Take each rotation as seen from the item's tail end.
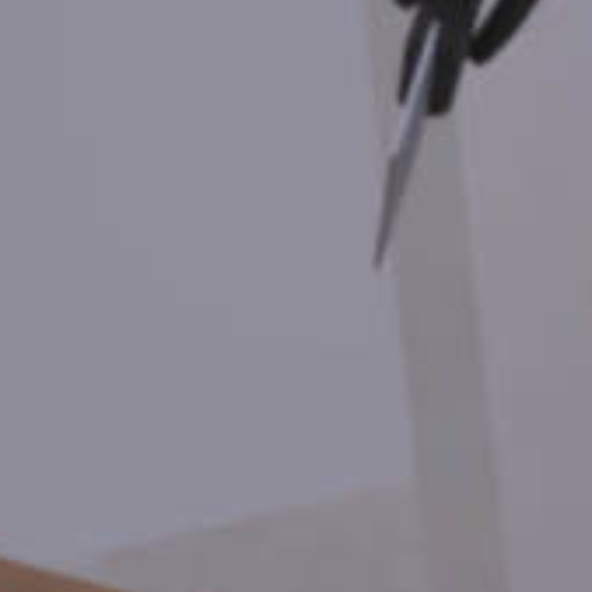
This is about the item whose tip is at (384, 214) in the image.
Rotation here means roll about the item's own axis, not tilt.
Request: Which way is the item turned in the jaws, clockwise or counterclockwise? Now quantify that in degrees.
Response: clockwise, 30.3°
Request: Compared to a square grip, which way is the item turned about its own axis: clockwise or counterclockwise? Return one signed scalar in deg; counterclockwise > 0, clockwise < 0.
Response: -30.3
